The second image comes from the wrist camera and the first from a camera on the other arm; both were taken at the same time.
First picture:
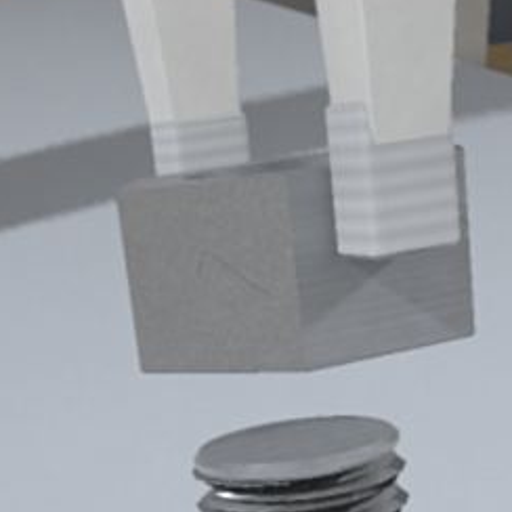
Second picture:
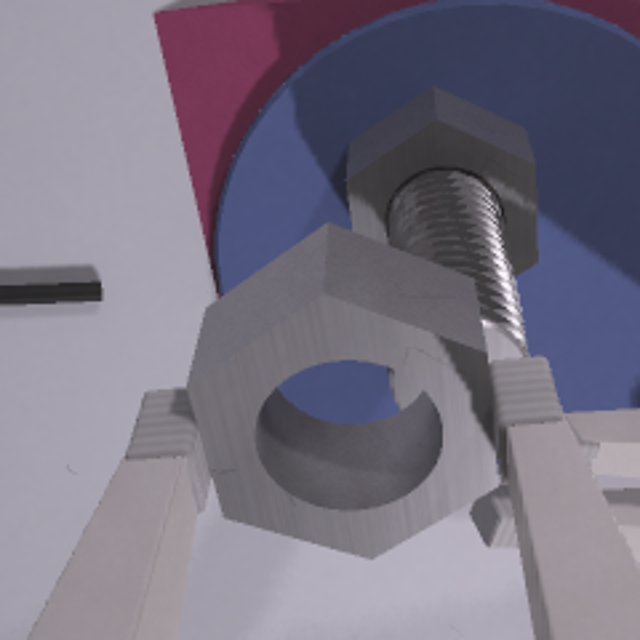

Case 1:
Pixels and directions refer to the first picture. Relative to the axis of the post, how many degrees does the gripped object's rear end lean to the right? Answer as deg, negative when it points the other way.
1
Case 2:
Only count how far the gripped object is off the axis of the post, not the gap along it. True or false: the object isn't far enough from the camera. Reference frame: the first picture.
False
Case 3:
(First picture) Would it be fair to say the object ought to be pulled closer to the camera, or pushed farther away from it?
pulled
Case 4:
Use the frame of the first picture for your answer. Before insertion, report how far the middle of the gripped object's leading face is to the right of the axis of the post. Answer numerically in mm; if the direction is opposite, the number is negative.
2.7
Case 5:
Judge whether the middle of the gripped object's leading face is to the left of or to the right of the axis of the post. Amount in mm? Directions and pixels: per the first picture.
Right, 2.7 mm
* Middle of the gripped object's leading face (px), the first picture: (306, 339)
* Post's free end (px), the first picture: (295, 438)
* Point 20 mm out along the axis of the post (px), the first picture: (272, 254)
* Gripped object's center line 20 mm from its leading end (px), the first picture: (289, 168)
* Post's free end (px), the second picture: (460, 380)
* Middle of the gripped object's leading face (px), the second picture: (351, 357)
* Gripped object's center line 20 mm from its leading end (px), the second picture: (349, 437)
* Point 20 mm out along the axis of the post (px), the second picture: (468, 457)
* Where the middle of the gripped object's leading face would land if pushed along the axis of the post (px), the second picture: (352, 329)
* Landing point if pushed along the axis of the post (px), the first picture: (313, 402)
